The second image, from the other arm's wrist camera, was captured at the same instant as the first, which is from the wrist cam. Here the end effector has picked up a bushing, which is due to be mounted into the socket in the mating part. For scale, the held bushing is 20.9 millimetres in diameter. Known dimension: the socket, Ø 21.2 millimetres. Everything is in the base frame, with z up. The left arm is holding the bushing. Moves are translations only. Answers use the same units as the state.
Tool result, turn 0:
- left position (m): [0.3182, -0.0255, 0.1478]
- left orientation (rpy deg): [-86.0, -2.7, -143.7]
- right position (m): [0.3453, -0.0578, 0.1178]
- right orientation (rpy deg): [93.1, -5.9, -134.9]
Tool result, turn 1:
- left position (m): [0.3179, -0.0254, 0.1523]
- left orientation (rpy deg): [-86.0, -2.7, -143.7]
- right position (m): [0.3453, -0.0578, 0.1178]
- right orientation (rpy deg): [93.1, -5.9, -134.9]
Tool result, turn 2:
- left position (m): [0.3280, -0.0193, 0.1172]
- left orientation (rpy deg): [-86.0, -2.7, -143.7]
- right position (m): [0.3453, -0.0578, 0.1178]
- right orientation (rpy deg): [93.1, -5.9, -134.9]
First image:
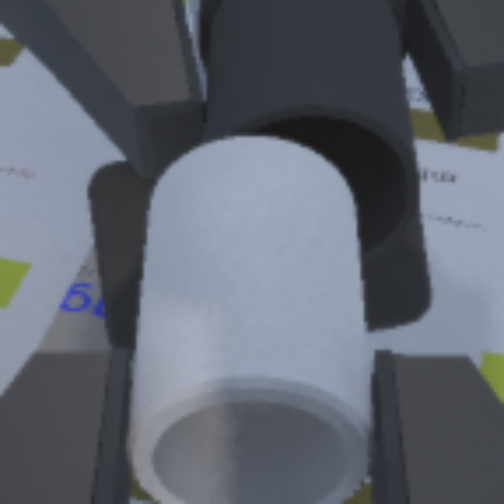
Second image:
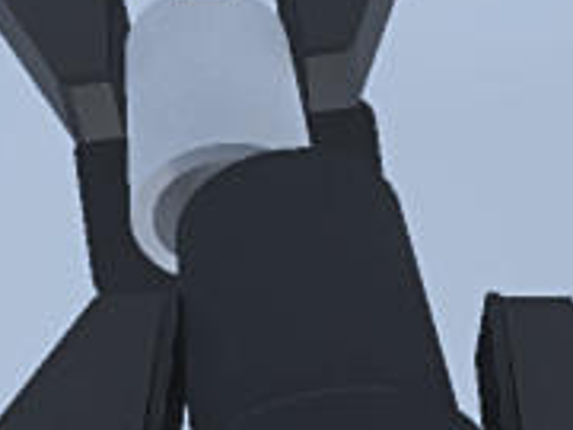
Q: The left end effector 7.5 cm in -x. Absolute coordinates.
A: [0.2530, -0.0193, 0.1172]
